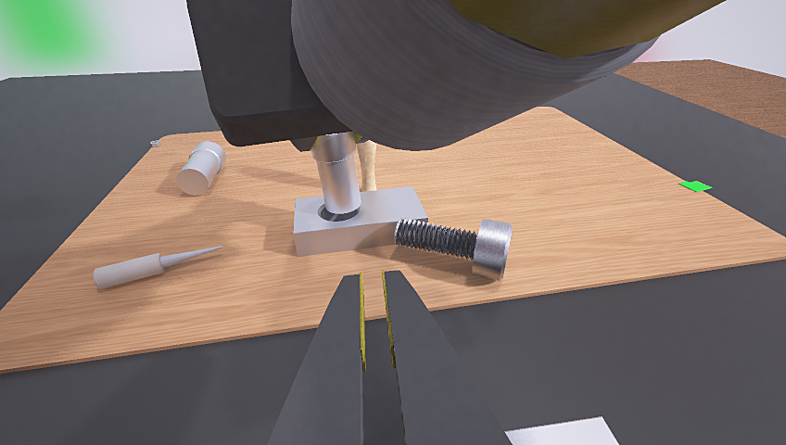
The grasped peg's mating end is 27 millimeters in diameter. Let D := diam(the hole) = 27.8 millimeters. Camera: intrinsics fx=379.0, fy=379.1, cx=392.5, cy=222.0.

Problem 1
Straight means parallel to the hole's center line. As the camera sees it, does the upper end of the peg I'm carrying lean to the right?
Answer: No

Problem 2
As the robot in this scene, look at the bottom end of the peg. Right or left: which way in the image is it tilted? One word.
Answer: right

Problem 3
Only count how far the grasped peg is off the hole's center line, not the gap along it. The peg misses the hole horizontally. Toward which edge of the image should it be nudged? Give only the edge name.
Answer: left

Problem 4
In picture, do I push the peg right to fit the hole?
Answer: No

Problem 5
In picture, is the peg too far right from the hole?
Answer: Yes
